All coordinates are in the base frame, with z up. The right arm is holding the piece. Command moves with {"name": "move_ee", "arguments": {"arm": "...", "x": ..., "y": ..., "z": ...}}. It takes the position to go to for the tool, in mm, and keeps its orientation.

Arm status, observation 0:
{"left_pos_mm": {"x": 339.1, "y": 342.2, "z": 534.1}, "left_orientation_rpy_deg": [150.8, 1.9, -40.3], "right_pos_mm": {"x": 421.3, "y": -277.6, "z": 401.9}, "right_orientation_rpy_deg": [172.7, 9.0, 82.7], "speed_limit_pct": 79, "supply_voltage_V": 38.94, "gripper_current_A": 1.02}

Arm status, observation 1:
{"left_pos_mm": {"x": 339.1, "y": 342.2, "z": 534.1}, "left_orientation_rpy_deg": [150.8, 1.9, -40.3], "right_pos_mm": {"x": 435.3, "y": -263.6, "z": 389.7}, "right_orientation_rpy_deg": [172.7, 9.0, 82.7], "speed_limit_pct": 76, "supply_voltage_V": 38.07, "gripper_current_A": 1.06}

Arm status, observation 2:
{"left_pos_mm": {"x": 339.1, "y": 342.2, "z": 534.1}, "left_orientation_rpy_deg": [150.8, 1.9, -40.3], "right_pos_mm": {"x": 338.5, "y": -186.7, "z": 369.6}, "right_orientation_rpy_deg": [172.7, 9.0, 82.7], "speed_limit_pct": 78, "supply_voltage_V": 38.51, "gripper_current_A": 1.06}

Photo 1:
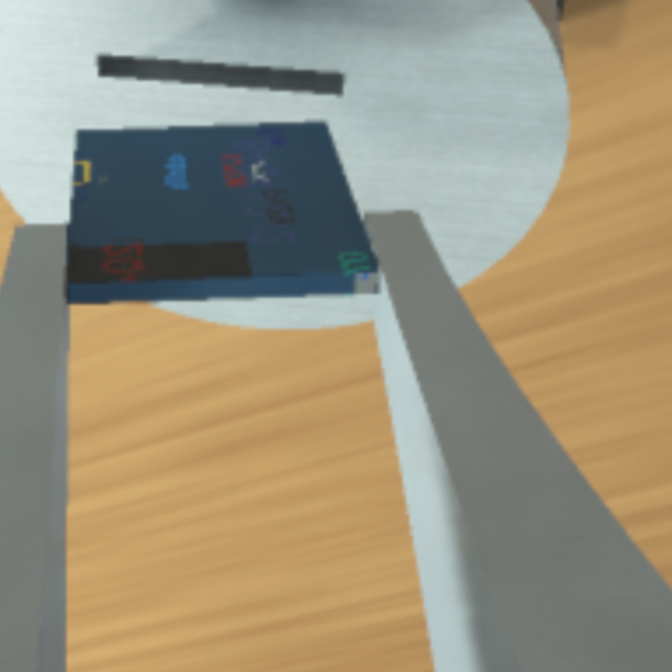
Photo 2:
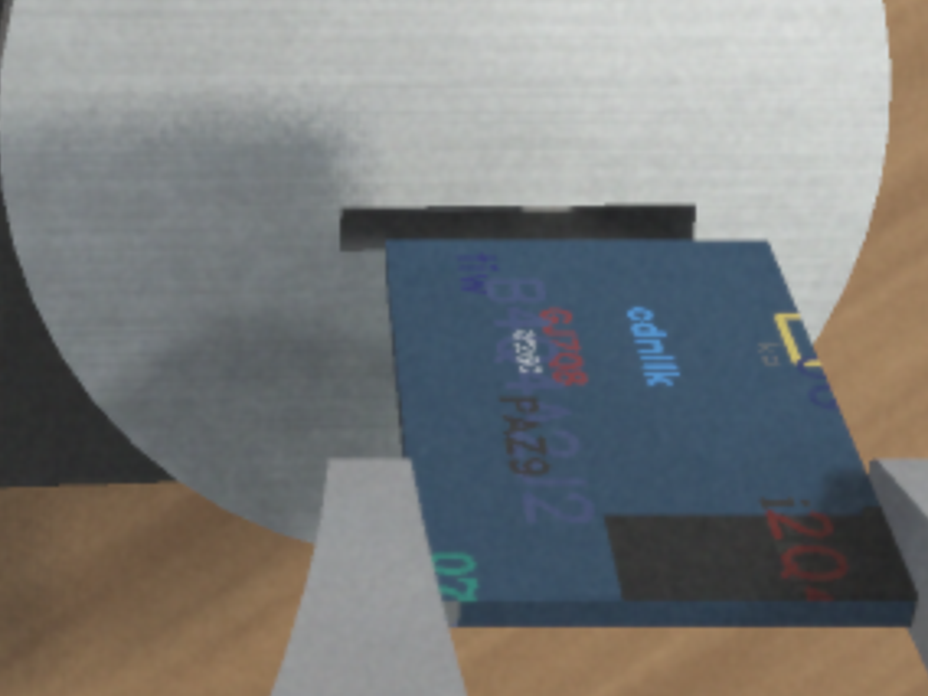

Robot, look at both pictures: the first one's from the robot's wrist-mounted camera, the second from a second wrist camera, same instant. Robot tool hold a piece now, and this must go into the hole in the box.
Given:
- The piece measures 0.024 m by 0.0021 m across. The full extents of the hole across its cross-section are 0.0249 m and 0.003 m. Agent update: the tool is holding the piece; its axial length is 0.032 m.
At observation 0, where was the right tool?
{"x": 421.3, "y": -277.6, "z": 401.9}
